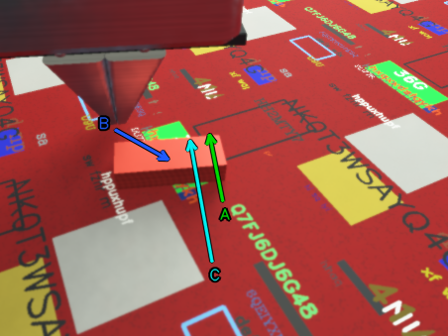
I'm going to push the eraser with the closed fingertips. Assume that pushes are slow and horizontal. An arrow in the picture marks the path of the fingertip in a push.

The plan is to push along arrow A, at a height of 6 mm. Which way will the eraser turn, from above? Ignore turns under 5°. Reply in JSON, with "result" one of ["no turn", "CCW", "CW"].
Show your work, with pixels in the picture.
The push goes from (222, 200) to (209, 135).
In the picture, it goes mostly up.
The center of mass is at (169, 161).
The push's line passes right of the center of mass.
Pushing up, right of the center of mass, turns it counterclockwise.
Answer: {"result": "CCW"}
